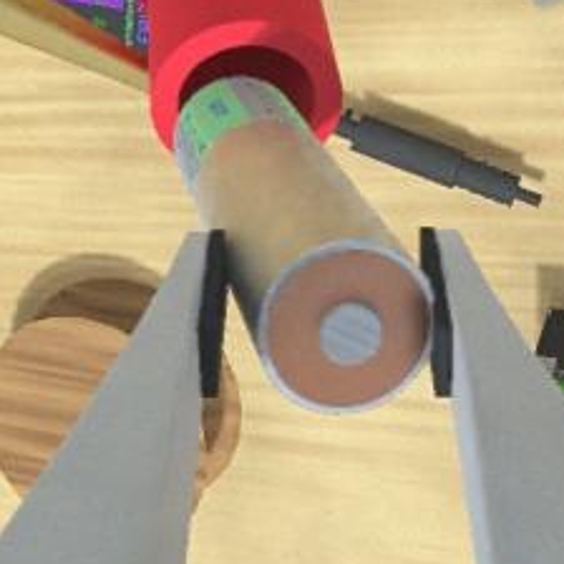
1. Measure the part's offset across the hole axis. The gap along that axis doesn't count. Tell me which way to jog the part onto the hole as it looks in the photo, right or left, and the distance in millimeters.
Right, 2.4 millimeters
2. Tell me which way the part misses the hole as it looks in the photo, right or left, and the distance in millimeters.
Left, 2.4 millimeters
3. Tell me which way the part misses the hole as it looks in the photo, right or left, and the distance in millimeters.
Left, 2.4 millimeters
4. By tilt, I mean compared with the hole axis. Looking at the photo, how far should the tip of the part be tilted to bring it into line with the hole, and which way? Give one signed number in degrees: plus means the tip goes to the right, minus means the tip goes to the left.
8°
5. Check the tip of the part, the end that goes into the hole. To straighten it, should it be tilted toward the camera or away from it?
Toward the camera
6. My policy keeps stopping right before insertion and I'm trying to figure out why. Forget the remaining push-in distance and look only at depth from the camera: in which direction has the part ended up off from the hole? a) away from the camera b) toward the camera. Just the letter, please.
a
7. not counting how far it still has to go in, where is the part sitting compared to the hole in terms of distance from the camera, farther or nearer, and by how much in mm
farther, 4.2 mm
